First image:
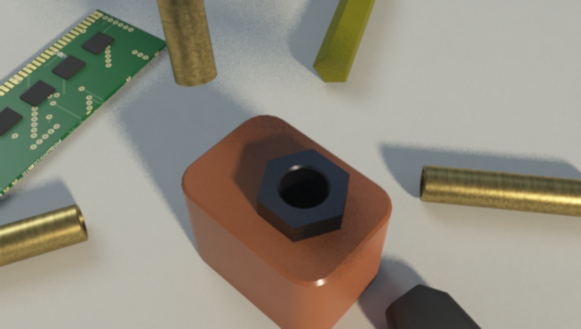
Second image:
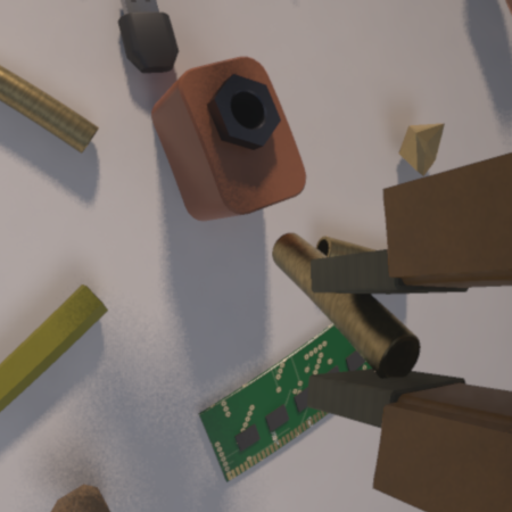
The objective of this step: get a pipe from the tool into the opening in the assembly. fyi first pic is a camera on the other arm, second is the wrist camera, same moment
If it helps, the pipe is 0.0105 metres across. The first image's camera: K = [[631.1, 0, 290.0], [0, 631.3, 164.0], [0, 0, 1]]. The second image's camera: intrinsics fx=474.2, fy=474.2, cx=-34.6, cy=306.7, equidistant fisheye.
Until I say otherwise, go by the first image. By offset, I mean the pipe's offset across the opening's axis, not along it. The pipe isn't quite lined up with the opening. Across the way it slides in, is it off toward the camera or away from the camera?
away

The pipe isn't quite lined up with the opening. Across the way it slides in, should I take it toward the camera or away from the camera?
toward

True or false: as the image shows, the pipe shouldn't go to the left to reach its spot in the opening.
True

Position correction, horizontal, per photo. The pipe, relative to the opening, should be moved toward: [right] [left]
Right

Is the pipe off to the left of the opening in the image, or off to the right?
It's off to the left.

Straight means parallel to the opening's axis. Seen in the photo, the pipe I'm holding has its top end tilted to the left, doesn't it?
Yes

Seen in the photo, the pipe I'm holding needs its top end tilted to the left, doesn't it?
No

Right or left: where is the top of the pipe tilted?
left

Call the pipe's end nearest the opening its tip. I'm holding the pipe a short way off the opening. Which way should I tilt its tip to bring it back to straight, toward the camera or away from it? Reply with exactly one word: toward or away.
away

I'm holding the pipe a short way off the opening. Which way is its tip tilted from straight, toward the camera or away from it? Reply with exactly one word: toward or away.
toward

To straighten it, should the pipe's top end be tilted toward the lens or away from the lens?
Toward the lens, 21 degrees.
